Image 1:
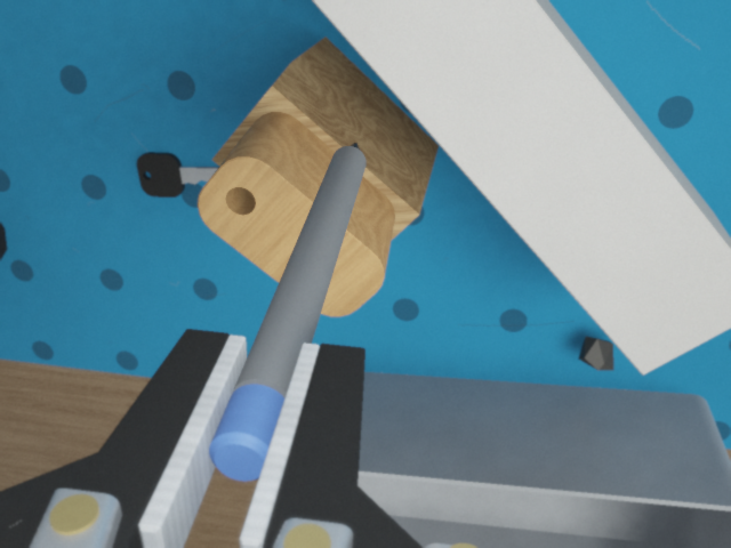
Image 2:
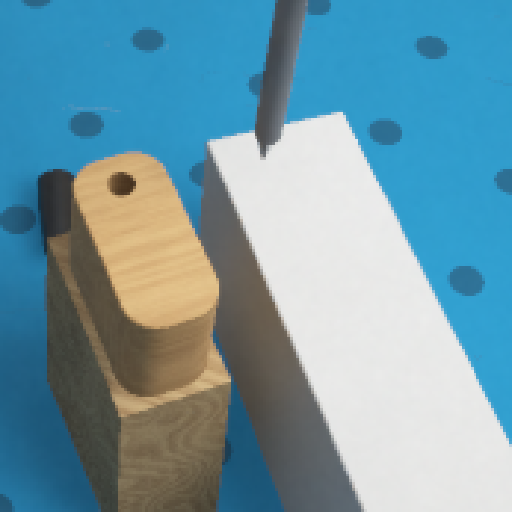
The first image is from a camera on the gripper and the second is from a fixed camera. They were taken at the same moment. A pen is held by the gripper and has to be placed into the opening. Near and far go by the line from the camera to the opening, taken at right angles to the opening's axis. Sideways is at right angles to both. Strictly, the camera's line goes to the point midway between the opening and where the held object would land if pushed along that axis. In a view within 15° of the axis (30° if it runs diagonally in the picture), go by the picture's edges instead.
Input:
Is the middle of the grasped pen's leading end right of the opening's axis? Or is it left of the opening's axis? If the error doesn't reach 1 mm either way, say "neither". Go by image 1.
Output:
Right
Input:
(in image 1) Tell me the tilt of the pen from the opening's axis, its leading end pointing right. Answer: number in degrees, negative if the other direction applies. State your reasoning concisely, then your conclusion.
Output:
Leading end at (355, 144)
50 mm back along its center line: (321, 237)
If it were straight, that would be at (321, 237)
The difference has a component of 0.0 px right
At about 5.18 px/mm, that's 0.0 / 5.18 = 0.0 mm
Its tail end leans asin(0.0 / 50) = 0° that way
Answer: 0
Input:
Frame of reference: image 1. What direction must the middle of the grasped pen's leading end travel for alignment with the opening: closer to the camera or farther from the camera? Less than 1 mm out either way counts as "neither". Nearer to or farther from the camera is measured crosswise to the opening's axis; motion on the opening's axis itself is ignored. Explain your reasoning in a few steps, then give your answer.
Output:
Image 1: leading end at (355, 144), opening at (240, 201)
Image 2: leading end at (263, 158), opening at (121, 184)
Let g be the gap along the axis, d the offset away from image 1's camera, and s the offset to the right in image 1
s ≈ 20.2 mm
In image 1 it looks -27.9 mm out along the axis: 0.51 g + 0.86 d - 0.08 s = -27.9
In image 2 it looks 10.7 mm out along the axis: 0.57 g - 0.5 d - 0.65 s = 10.7
Solving: g = 9.9 mm, d = -36.4 mm
Answer: Farther
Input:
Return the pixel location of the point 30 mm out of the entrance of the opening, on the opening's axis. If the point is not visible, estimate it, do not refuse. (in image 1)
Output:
(208, 252)
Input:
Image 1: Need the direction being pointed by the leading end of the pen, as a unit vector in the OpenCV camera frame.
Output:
[0.12, -0.52, 0.85]
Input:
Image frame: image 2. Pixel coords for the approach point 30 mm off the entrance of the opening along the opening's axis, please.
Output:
(126, 122)
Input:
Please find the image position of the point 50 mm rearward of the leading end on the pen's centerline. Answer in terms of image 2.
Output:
(282, 50)
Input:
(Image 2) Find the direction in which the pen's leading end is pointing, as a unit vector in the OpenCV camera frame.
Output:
[-0.09, 0.68, 0.73]
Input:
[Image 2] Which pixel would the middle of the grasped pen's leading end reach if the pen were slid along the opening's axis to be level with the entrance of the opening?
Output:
(259, 177)
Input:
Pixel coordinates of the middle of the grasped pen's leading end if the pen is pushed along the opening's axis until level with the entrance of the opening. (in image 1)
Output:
(360, 131)
